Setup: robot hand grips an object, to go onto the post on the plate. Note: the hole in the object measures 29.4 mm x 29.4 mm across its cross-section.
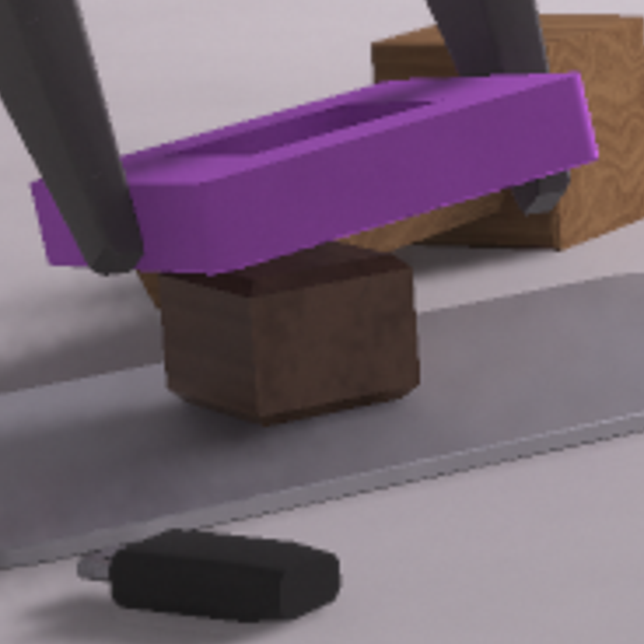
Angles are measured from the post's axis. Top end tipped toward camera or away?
away
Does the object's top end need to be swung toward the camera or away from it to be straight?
The top end needs to be swung toward the camera.
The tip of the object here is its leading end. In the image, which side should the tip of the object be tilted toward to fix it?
Left
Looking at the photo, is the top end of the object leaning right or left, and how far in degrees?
Left, 9°
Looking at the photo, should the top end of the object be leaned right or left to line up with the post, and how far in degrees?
Right, 9°
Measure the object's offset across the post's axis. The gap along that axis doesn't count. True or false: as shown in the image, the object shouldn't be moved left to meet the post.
False
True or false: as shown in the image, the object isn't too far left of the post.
True
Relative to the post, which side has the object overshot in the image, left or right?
Right
